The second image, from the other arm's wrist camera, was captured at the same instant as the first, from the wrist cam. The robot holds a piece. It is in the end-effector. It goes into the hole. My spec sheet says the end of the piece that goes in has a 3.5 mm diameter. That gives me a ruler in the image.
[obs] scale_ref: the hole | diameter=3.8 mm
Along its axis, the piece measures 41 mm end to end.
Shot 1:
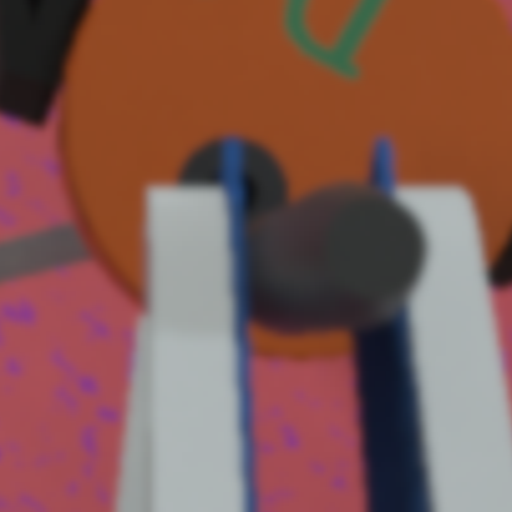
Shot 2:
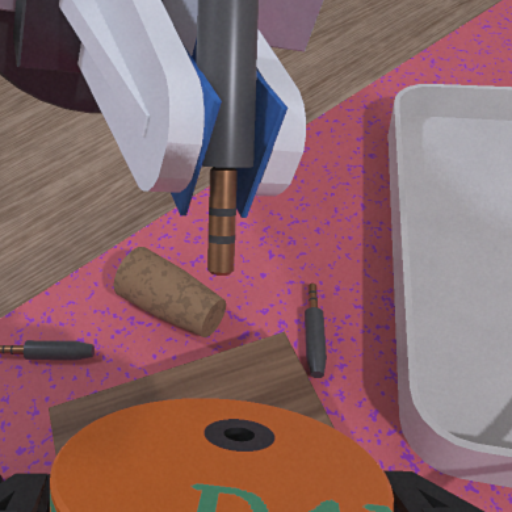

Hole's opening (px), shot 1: [232, 192]
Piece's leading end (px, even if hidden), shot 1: [259, 282]
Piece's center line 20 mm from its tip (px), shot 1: [305, 268]
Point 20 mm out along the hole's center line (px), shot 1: [263, 177]
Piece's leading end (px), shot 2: [220, 273]
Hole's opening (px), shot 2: [239, 434]
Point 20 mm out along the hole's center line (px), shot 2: [244, 270]
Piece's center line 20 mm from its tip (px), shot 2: [224, 118]
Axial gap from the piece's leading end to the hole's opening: 18.3 mm
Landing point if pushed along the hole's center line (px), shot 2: [216, 411]
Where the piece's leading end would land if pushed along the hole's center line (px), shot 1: [230, 284]
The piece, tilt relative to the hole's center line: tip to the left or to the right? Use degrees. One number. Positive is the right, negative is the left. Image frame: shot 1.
-1
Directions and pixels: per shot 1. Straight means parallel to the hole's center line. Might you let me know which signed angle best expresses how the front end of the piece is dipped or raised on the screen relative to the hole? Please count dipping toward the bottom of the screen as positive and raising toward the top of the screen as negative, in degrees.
+2°
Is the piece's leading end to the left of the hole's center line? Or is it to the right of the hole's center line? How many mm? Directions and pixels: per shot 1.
0.2 mm left
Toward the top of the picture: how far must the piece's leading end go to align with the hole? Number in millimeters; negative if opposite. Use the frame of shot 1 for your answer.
7.0
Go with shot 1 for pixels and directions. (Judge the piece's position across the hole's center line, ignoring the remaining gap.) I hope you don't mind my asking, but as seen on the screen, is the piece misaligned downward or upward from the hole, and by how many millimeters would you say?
Downward, 7.0 mm
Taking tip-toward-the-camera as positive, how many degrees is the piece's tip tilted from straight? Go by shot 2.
-2 degrees
